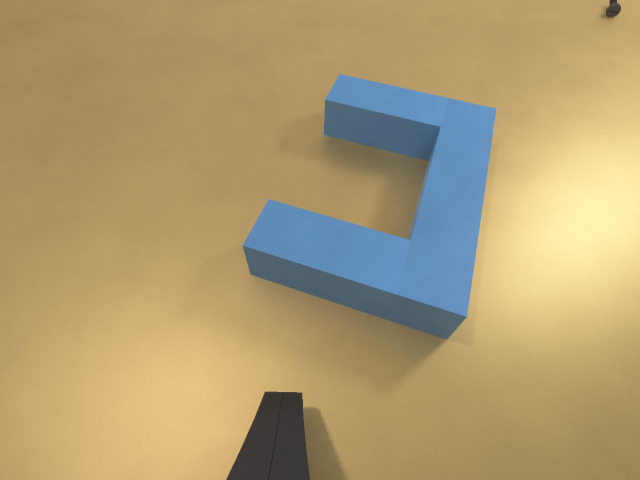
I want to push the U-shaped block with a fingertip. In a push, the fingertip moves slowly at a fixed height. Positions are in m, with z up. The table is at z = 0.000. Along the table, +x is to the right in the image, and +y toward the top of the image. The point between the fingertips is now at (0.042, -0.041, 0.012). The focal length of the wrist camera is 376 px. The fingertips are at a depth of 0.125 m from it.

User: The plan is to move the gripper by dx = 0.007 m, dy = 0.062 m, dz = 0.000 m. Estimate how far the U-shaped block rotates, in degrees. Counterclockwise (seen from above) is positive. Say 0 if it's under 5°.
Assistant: -7
